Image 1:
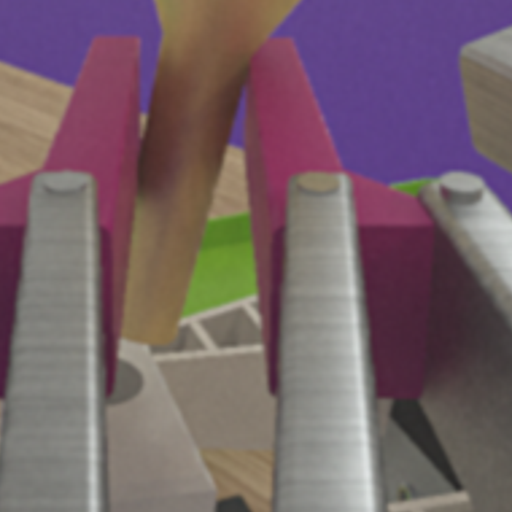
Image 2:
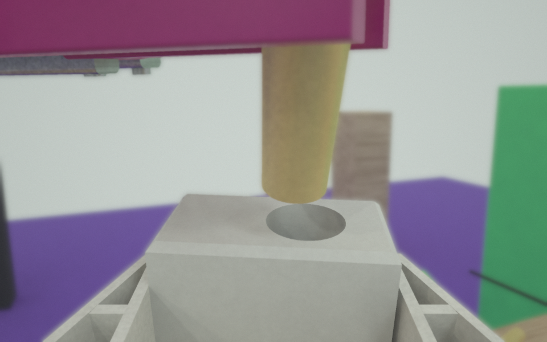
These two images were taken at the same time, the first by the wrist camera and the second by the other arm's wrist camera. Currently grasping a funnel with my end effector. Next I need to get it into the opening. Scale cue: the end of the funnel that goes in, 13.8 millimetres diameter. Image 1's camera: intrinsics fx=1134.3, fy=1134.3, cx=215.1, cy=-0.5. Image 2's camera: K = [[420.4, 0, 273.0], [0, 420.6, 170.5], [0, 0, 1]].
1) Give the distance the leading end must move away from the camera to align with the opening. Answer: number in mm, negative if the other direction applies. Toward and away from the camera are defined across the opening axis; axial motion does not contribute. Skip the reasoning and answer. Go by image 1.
1
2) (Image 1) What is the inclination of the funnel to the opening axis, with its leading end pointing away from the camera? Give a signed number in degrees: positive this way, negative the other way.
-5
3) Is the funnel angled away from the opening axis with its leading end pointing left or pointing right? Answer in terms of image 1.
Left
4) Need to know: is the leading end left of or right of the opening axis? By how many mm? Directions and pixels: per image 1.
Right, 6 mm
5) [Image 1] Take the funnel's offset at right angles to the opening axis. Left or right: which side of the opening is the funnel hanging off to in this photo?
right
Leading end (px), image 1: (140, 328)
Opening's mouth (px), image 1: (95, 378)
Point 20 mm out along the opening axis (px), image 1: (106, 259)
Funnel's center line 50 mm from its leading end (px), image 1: (215, 13)
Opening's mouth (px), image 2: (305, 220)
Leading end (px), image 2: (294, 185)
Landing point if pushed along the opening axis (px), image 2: (292, 235)
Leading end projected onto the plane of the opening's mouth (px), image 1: (135, 384)
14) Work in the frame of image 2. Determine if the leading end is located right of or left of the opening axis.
Left
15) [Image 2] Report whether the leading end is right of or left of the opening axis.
Left
